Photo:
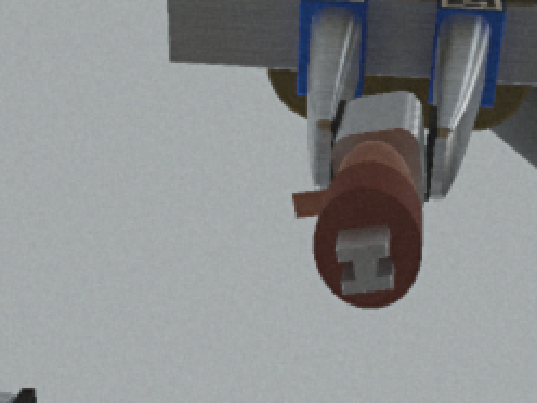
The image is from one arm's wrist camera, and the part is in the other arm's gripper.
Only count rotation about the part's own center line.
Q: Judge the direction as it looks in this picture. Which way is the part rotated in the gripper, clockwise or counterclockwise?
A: Counterclockwise

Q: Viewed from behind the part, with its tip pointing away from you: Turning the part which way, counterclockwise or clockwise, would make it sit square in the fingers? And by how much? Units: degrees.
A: Counterclockwise, 12 deg

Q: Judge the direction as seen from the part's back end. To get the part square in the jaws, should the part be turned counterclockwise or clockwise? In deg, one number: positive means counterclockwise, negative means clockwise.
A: 12

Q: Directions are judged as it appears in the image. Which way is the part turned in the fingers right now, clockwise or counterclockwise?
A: Counterclockwise
